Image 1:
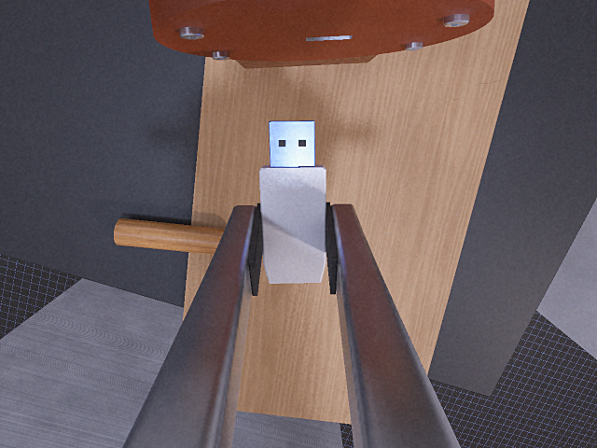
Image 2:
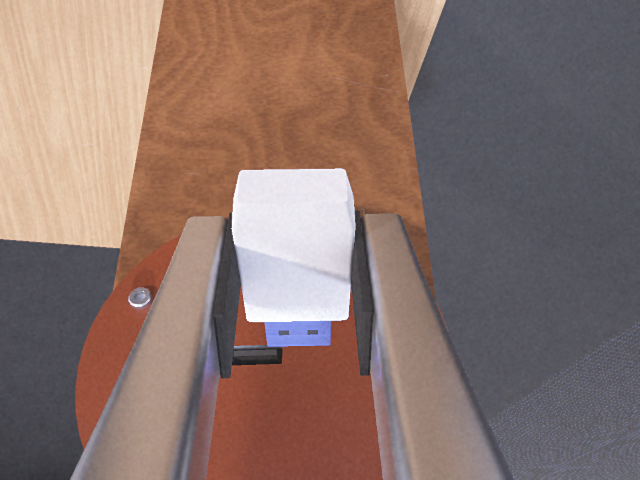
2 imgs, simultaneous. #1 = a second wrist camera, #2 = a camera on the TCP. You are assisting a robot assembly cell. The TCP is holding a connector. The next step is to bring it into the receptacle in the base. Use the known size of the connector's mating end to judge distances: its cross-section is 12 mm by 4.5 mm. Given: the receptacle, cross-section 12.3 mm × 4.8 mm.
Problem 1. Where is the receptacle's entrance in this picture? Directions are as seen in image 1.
(328, 38)

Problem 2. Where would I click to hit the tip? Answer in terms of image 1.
(291, 120)

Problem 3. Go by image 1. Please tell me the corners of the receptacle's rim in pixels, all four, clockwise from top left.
(306, 37), (352, 35), (350, 39), (305, 41)

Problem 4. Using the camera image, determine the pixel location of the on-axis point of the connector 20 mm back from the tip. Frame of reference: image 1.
(293, 195)

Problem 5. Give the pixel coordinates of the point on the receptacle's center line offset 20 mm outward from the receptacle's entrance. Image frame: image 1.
(331, 115)

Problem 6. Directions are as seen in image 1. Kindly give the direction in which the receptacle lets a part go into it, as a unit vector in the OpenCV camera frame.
[-0.05, -0.97, -0.25]

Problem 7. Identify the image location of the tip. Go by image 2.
(298, 336)

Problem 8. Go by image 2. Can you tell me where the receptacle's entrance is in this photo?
(254, 354)

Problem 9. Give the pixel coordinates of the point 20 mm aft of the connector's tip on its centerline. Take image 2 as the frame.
(296, 280)

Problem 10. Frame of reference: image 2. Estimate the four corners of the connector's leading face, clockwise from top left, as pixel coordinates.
(267, 326), (329, 325), (330, 346), (267, 347)

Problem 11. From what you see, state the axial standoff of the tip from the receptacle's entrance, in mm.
20.7 mm

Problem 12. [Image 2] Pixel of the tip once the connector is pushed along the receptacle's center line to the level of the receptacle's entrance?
(304, 380)

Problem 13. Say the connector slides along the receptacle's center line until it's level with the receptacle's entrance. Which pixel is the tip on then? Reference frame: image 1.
(287, 35)

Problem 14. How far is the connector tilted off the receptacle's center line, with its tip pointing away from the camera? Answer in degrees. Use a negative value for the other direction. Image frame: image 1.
0

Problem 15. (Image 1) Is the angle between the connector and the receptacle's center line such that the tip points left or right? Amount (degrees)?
right, 2°

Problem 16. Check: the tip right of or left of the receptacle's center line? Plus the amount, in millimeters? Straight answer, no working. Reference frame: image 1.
left, 10.7 mm

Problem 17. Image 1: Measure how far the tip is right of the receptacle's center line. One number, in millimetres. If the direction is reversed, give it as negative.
-10.7

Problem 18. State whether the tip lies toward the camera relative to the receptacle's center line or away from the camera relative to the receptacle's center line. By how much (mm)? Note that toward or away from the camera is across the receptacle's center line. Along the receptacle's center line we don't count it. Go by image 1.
toward, 6.9 mm

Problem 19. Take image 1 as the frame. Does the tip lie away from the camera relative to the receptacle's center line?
no
